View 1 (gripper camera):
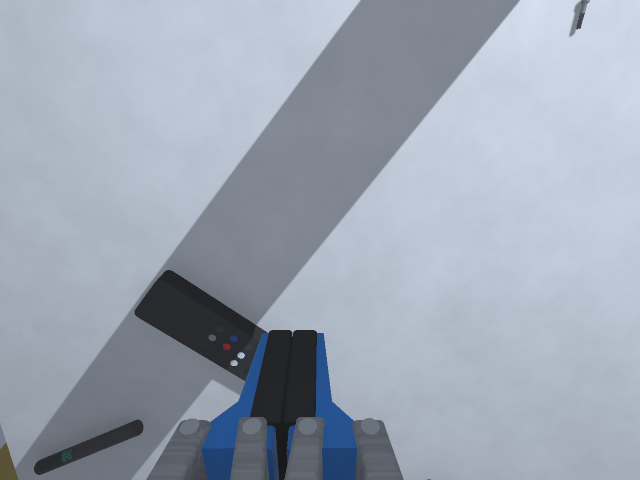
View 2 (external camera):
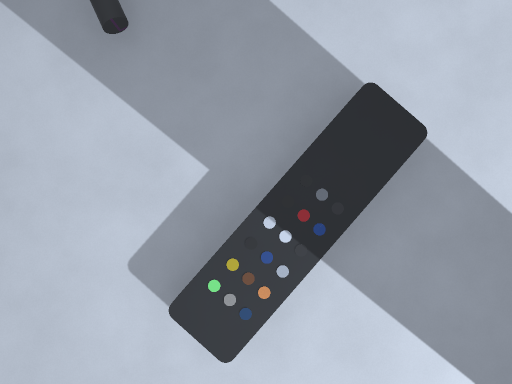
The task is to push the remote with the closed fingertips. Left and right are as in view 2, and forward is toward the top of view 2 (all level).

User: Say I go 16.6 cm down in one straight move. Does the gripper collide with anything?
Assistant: No
